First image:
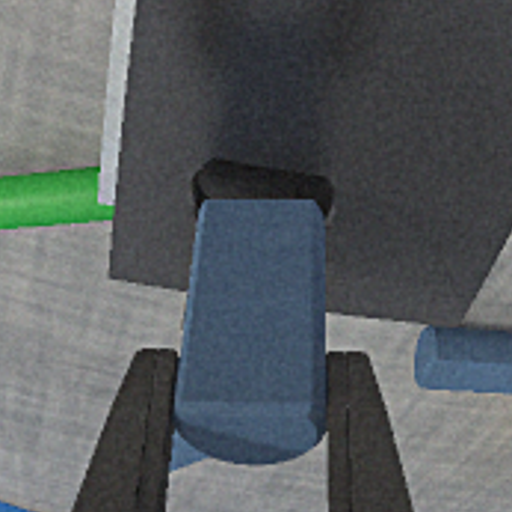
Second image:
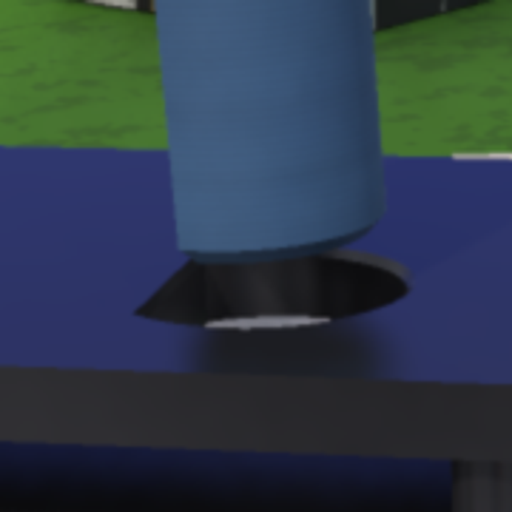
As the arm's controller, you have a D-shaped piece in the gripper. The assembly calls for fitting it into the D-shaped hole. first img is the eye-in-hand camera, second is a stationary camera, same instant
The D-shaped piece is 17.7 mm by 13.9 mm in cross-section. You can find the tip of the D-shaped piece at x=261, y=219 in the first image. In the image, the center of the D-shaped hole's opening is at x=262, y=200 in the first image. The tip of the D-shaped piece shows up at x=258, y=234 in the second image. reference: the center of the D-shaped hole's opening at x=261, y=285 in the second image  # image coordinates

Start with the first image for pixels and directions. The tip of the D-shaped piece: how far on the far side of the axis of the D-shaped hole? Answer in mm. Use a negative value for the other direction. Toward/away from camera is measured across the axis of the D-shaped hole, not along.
0

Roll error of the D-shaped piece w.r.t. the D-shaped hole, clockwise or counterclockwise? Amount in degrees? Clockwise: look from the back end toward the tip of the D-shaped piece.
13° counterclockwise

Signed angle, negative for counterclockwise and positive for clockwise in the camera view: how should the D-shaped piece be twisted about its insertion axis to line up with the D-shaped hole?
13°

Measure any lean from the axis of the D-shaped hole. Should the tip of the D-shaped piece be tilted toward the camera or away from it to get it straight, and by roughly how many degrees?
Toward the camera, 2°

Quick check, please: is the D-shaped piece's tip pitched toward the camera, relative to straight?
No
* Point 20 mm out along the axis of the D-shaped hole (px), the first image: x=255, y=315
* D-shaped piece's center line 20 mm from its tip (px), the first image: x=254, y=334
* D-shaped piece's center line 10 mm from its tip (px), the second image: x=246, y=88
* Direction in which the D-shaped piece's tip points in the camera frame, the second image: [0.07, 0.92, 0.39]
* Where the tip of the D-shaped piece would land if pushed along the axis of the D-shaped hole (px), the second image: x=261, y=284
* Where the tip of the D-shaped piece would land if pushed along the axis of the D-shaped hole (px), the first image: x=262, y=200
